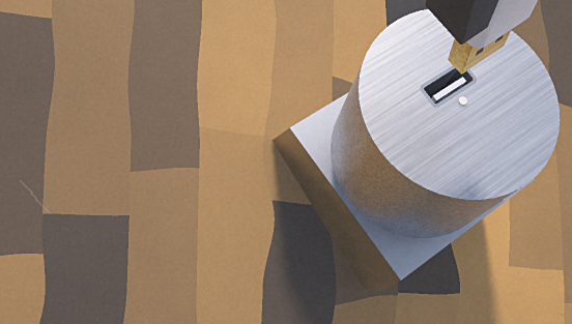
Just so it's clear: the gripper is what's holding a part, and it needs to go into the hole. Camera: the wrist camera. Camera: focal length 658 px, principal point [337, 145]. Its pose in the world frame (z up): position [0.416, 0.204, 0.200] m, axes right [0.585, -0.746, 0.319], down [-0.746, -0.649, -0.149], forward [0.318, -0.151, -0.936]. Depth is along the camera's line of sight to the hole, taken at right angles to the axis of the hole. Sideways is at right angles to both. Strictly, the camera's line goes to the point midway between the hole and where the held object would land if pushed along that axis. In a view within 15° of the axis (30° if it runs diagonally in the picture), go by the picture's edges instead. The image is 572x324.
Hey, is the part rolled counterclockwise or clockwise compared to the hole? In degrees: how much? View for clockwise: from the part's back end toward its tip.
0°

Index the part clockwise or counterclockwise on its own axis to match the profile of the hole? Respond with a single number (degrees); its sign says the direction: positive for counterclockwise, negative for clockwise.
0

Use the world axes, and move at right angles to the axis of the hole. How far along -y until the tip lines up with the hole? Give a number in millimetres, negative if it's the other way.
-0.4

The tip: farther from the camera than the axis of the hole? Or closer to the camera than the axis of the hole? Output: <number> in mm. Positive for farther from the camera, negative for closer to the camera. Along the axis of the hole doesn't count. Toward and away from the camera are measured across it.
-3.2

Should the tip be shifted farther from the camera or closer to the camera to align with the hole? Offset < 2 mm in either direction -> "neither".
Farther

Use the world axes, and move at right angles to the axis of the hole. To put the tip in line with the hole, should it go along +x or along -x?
+x

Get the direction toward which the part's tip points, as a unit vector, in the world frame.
[-0.05, -0.39, -0.92]

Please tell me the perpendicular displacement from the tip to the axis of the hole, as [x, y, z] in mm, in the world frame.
[3.2, 0.4, -0.4]

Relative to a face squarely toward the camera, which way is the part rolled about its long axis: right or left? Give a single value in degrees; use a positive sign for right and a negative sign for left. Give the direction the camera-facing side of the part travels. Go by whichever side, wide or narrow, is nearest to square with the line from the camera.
-30

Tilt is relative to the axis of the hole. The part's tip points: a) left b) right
b

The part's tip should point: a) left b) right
a

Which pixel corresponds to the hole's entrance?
[448, 84]

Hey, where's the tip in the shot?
[475, 52]

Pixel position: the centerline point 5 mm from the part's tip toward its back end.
[481, 38]

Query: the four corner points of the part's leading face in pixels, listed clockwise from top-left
[446, 59], [489, 31], [504, 45], [461, 75]

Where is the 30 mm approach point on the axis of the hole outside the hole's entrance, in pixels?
[500, 16]

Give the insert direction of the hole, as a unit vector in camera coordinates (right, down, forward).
[-0.18, 0.36, 0.92]

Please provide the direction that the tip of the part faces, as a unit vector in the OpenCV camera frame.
[-0.03, 0.43, 0.90]

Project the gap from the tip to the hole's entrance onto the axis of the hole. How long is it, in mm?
20.3 mm

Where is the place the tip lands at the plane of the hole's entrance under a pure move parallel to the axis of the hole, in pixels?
[443, 94]
